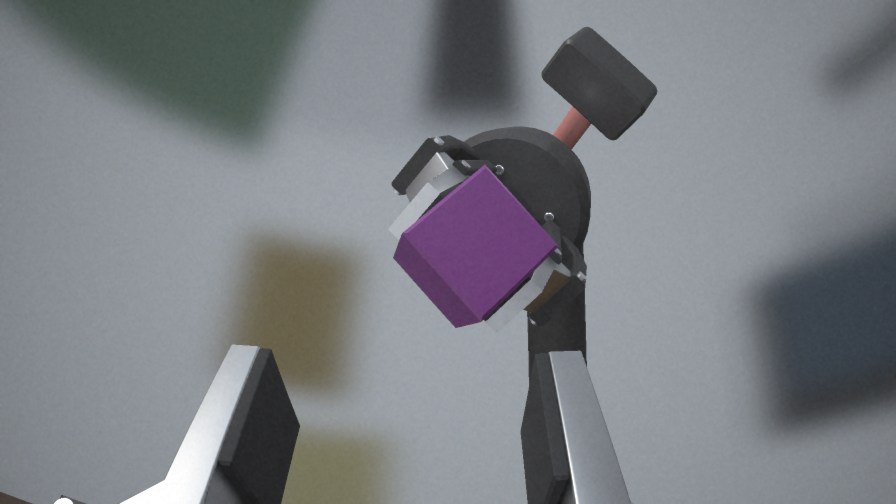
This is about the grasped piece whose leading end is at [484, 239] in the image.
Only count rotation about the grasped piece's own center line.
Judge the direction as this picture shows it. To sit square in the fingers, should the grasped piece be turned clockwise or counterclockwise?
Counterclockwise
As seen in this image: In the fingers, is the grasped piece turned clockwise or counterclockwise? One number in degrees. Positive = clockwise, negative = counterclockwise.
4
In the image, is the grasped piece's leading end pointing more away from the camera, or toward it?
Toward
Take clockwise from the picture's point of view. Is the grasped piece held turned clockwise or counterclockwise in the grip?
Clockwise
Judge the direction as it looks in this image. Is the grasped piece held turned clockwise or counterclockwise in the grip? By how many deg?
4 degrees clockwise
